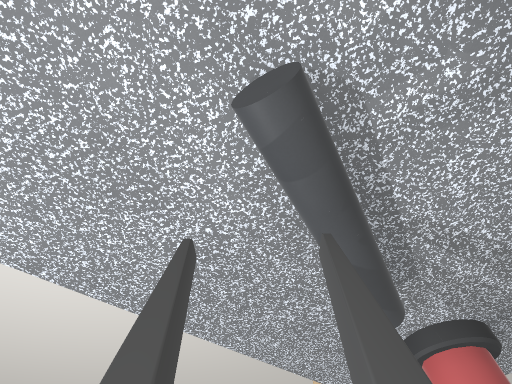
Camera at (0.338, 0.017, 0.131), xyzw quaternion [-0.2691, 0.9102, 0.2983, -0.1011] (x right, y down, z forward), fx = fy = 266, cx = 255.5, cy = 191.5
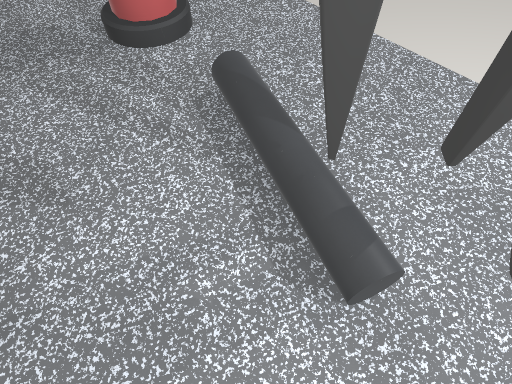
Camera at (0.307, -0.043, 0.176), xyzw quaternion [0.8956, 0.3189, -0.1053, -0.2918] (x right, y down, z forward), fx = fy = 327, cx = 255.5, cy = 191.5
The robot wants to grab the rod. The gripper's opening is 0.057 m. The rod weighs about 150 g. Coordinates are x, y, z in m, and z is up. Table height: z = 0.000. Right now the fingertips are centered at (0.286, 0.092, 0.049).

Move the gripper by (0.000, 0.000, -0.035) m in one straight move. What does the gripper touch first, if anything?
The rod

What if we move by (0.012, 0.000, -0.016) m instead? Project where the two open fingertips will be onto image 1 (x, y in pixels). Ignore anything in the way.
(177, 213) and (295, 209)

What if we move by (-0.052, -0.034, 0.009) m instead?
(335, 260) and (467, 255)

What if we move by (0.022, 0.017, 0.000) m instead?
(133, 250) and (258, 246)

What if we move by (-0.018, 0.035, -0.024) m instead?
(203, 261) and (296, 257)
